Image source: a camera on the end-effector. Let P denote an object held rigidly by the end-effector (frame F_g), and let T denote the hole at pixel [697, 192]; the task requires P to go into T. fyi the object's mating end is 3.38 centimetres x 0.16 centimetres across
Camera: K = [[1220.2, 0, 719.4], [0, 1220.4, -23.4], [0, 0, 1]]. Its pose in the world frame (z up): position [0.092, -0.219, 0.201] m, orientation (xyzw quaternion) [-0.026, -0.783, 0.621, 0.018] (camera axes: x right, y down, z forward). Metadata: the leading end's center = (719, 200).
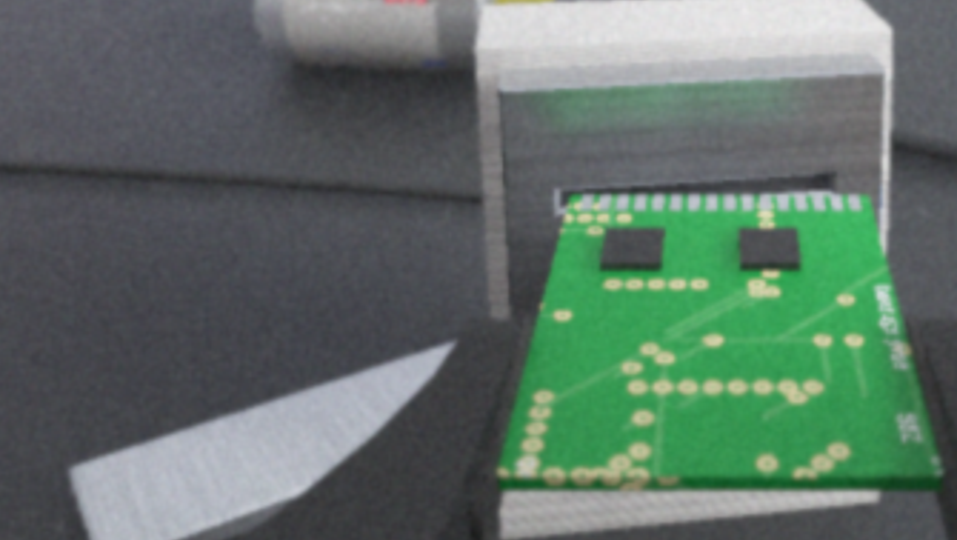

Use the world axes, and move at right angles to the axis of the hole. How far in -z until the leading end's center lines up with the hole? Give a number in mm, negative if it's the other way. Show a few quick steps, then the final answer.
Move right ≈ -2.2 mm, along [-0.95, -0.08, 0.30]
Move away from the camera ≈ 4.6 mm, along [-0.30, -0.02, -0.95]
z: -2.2 × 0.3 + 4.6 × -0.95 = -5.0 mm
=> +5.0
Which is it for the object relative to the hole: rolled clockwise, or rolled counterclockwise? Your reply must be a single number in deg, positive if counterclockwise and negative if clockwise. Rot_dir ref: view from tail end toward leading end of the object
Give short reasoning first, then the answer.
Across its leading end, its midline runs from (571, 200) to (868, 200)
Matched to the hole, that would run from (571, 200) to (868, 200)
So it's rolled about 0°
=> 0
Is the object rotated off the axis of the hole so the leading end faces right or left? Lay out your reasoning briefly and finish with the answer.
Leading end at (719, 200)
30 mm back along its center line: (719, 348)
If it were straight, that would be at (768, 333)
The difference has a component of 51.0 px left
At about 11.11 px/mm, that's 51.0 / 11.11 = 4.6 mm
Its tail end leans asin(4.6 / 30) = 9° that way, so its leading end points right
=> Right
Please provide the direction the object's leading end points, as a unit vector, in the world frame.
[-0.06, -1.00, 0.04]
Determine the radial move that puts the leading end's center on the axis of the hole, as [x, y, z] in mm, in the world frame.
[0.7, 0.1, -5.0]
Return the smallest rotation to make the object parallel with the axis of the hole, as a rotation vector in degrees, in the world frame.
[2, 0, 8]
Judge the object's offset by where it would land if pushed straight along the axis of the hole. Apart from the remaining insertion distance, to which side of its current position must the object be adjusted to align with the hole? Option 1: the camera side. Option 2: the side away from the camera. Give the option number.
2
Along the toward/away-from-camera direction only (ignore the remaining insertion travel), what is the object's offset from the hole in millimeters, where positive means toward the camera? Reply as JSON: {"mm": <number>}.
{"mm": 4.6}
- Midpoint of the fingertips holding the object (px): (719, 339)
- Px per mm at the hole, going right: 8.0
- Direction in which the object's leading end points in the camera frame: [0.00, -0.27, 0.96]
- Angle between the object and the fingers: 0°
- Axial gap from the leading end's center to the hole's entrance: 14.2 mm
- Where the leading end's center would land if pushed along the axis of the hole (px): (703, 155)
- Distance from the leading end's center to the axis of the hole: 5.1 mm
